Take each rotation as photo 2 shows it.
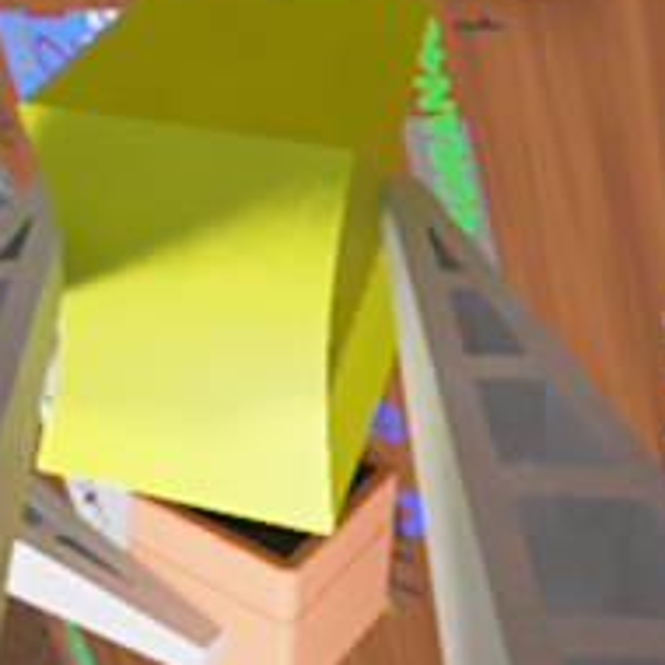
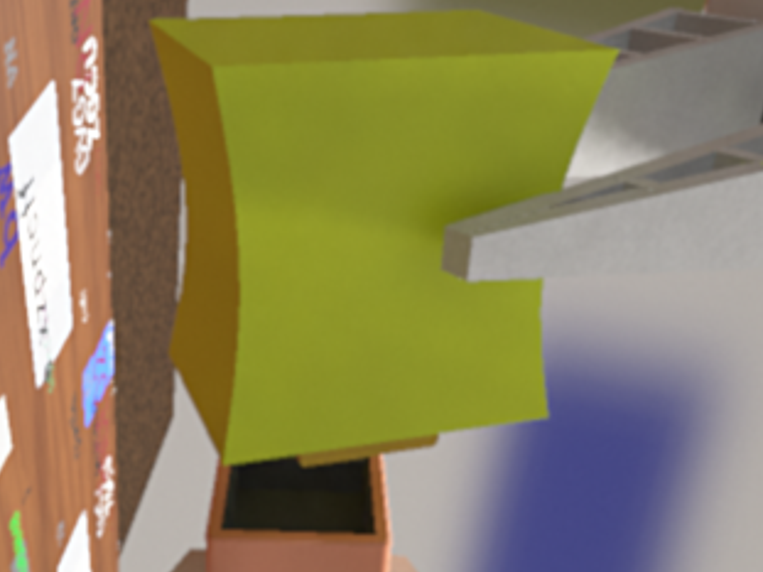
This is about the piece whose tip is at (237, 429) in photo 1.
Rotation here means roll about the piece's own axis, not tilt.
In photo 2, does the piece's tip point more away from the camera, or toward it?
Away

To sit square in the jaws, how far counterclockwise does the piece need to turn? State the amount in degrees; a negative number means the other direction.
+16
